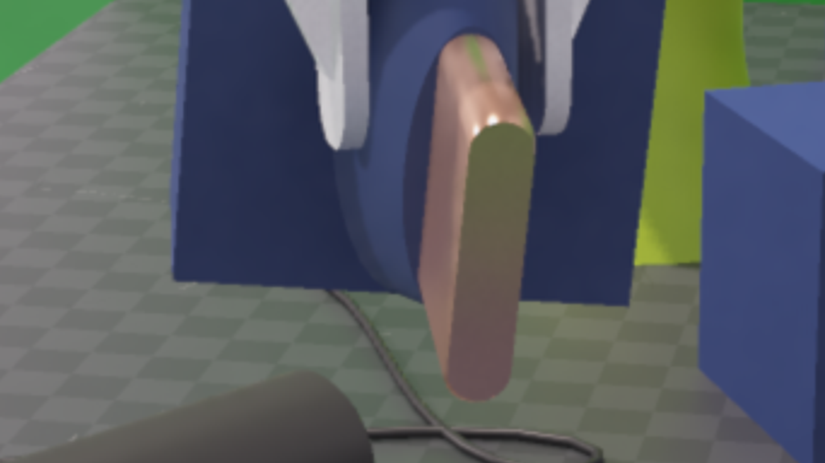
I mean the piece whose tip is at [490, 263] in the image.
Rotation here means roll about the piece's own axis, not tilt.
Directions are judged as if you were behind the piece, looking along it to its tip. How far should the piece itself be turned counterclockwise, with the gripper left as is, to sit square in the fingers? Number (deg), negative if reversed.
-5
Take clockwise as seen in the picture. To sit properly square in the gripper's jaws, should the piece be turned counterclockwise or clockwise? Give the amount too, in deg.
5° counterclockwise
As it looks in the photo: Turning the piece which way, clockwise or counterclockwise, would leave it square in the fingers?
Counterclockwise
